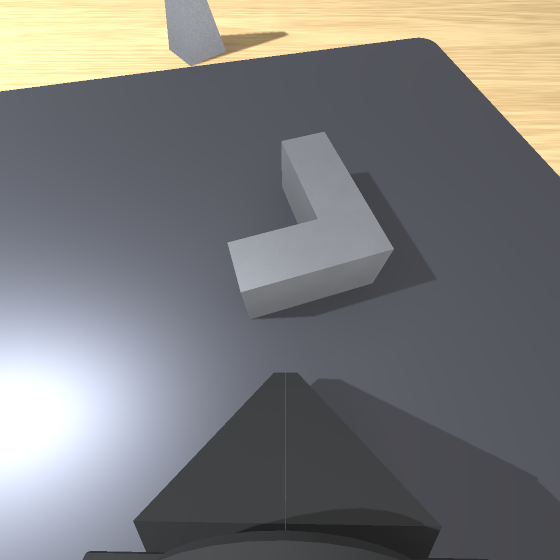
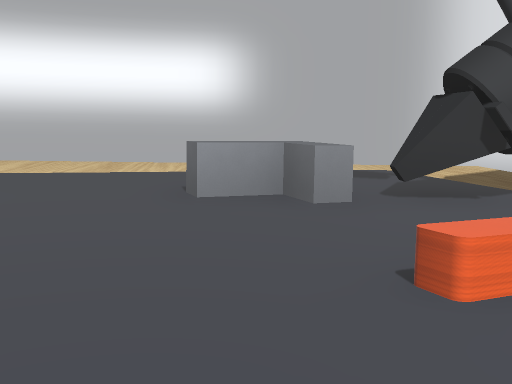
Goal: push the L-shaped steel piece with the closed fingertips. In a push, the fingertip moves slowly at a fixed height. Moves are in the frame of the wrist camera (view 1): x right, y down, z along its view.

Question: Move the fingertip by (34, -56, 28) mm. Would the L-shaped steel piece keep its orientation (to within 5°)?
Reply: No.

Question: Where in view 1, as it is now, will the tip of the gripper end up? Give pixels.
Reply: (349, 254)

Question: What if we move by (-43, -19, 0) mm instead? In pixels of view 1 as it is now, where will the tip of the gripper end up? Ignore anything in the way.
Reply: (184, 337)
